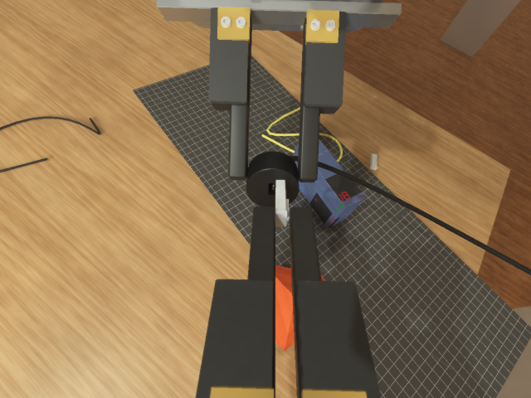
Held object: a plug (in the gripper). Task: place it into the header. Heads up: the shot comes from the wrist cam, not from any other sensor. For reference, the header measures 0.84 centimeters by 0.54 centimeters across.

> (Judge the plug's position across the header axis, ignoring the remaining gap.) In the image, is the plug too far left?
No
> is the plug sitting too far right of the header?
yes
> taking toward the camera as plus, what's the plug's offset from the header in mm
+3.0 mm
